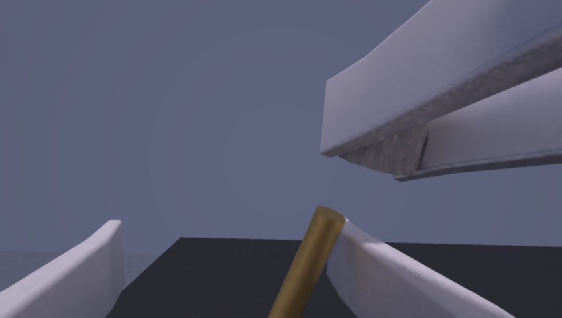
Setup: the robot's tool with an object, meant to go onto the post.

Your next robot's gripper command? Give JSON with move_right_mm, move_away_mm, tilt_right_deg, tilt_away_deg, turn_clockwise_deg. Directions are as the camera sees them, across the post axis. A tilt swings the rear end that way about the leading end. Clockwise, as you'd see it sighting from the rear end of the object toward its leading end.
{"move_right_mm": -5.0, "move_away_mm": -4.6, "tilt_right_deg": 9, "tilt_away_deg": -1, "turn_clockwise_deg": 0}
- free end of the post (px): [331, 213]
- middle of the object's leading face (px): [374, 163]
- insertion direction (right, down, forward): [-0.37, 0.89, 0.25]
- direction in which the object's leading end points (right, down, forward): [-0.23, 0.95, 0.20]
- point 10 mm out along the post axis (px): [345, 182]
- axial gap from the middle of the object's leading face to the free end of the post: 17.2 mm
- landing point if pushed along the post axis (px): [349, 216]
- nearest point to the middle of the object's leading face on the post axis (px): [356, 158]
